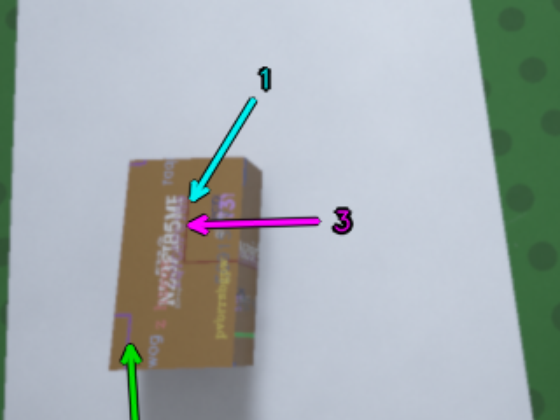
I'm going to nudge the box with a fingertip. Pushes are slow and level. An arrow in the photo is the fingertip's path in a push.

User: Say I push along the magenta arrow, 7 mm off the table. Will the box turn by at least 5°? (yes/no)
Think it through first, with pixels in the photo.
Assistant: The push goes from (317, 221) to (191, 225).
In the photo, it goes mostly left.
The center of mass is at (191, 263). Projected to the push's height, it's at (196, 264).
The push's line passes above the center of mass.
Pushing left, above the center of mass, turns it counterclockwise.
Answer: yes
